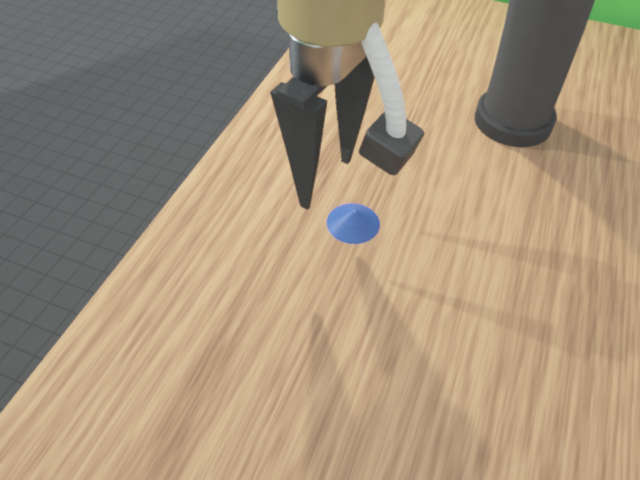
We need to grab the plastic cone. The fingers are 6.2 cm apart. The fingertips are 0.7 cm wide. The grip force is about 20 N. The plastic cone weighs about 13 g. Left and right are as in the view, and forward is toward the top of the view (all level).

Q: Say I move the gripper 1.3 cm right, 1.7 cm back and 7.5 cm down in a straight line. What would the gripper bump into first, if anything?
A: The plastic cone
